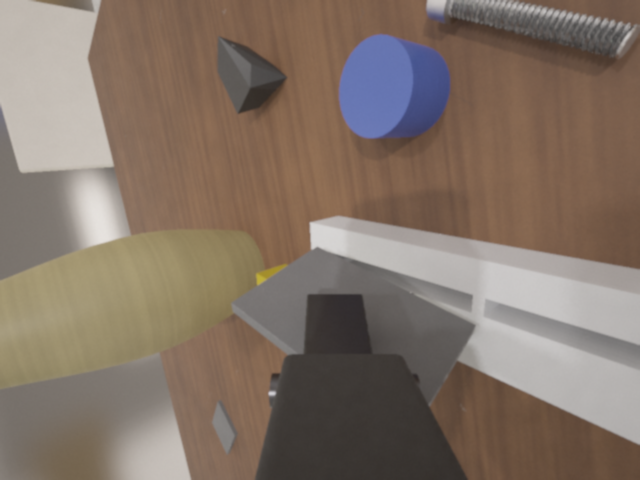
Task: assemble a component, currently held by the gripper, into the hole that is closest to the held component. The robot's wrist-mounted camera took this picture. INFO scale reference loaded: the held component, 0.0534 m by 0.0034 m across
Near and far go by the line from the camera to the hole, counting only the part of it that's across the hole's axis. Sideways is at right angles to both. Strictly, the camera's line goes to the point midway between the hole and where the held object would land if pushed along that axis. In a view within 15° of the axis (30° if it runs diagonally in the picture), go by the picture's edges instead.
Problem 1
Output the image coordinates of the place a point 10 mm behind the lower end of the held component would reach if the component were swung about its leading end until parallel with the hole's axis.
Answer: (362, 294)

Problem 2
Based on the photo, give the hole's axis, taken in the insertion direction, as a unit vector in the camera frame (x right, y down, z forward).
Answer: [0.75, -0.21, 0.63]

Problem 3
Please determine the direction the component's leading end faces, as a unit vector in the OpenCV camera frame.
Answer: [0.65, -0.42, 0.63]

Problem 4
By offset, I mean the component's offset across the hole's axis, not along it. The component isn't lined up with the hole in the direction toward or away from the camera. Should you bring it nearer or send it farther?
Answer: Farther

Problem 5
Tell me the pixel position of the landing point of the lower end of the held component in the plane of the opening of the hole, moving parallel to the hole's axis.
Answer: (397, 277)

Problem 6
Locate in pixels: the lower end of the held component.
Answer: (384, 283)

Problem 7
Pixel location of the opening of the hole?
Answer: (386, 276)

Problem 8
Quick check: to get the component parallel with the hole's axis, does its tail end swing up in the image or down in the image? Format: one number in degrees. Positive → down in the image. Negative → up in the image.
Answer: -13

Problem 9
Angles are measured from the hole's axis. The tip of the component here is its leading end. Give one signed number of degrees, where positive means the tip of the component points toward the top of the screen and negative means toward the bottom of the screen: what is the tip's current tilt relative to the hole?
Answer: 13

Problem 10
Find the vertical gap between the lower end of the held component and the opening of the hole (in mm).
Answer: 6.2 mm

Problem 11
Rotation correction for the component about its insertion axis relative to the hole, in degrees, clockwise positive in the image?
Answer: -14

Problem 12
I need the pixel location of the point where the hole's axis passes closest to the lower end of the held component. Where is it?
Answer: (374, 282)
